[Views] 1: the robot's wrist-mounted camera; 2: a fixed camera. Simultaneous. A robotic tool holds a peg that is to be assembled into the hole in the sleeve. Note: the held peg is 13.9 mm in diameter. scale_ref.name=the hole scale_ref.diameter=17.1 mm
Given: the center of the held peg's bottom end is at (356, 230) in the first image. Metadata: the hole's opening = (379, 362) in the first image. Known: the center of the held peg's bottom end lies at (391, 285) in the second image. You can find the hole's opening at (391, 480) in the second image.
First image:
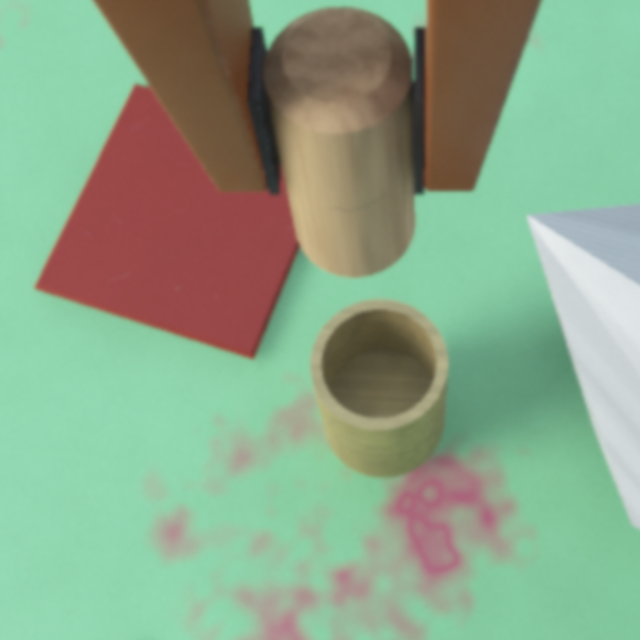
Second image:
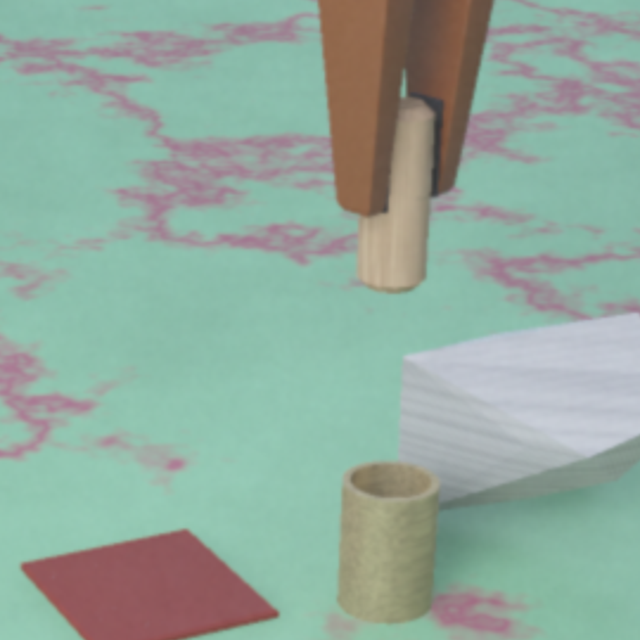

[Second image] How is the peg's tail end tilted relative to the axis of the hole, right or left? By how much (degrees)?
0.5 deg left
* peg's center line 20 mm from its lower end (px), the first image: (347, 147)
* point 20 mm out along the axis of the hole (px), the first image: (374, 313)
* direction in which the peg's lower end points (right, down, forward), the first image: [0.00, 0.42, 0.91]
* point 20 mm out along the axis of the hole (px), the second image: (395, 392)
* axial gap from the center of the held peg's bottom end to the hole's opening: 42.9 mm
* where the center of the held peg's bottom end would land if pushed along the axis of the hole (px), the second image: (380, 480)
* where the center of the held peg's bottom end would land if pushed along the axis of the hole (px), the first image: (370, 352)
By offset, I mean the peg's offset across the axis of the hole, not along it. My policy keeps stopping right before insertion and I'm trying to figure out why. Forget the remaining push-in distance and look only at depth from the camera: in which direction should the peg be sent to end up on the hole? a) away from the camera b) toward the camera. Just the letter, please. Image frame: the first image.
b
